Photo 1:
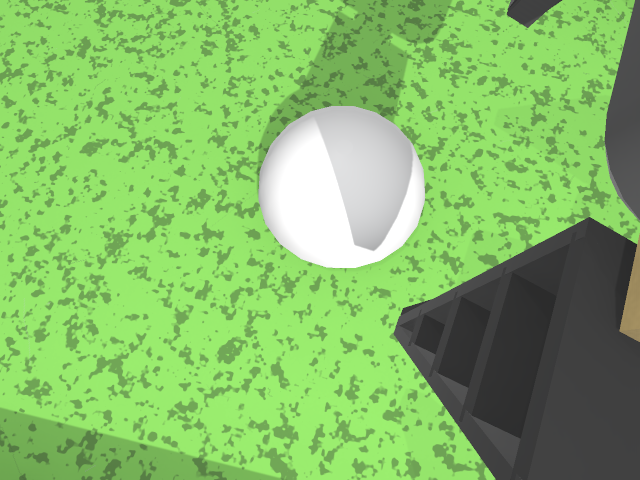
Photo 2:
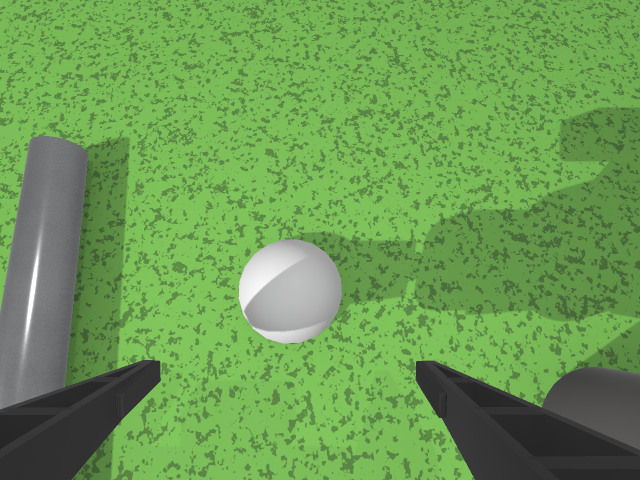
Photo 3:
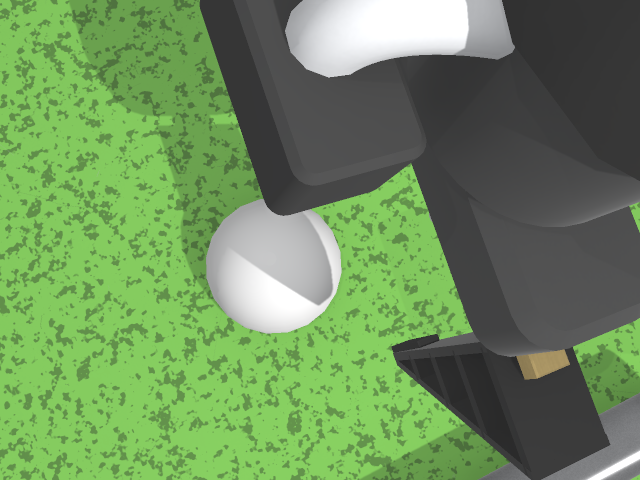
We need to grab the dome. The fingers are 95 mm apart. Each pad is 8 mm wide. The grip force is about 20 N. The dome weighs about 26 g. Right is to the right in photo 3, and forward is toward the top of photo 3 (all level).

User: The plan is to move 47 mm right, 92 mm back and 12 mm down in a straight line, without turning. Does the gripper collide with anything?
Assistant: No.
